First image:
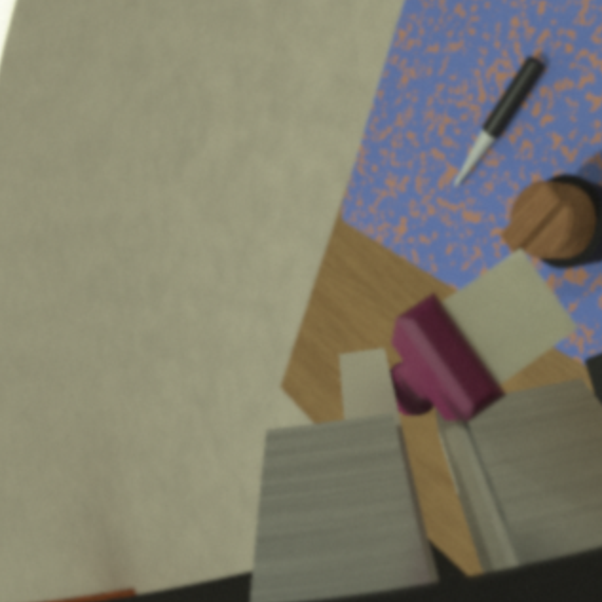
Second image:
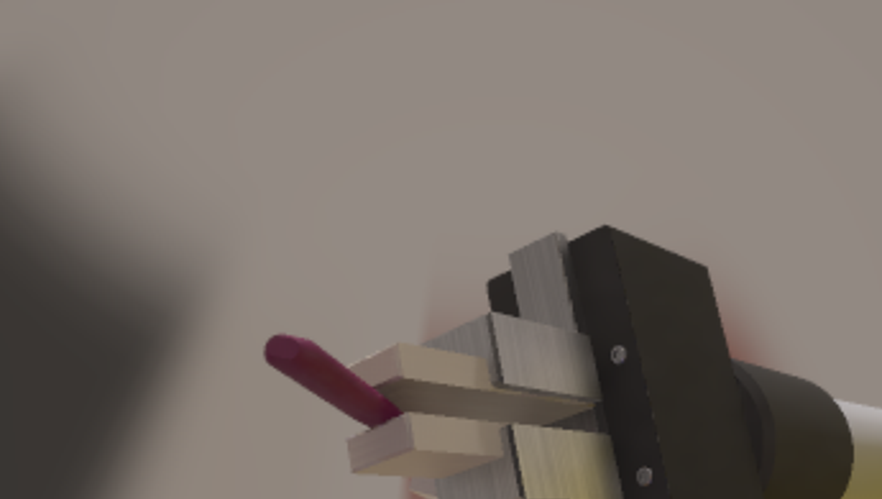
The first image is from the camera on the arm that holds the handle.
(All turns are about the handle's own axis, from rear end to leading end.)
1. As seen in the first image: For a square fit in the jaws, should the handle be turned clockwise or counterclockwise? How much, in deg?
25° clockwise

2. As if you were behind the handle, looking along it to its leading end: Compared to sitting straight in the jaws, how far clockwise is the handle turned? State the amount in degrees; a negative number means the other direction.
-25

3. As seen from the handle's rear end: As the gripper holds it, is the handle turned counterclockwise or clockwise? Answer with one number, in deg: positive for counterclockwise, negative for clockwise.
25

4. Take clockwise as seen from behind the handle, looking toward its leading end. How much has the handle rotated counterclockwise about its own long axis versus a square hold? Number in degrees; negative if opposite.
25
